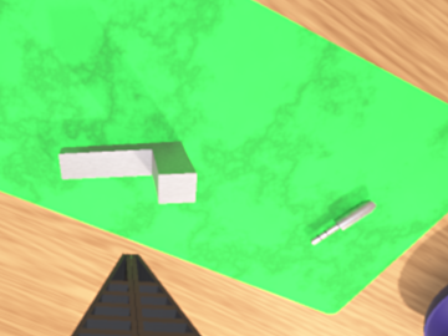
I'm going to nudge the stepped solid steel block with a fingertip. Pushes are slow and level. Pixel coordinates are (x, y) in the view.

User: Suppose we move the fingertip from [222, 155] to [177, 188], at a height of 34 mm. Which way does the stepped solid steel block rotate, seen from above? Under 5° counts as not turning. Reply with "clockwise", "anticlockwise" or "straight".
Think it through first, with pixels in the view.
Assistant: In the view, it goes mostly left.
The center of mass is at [142, 165]. Projected to the push's height, it's at [143, 173].
The push's line passes below the center of mass.
Pushing left, below the center of mass, turns it clockwise.
Answer: clockwise
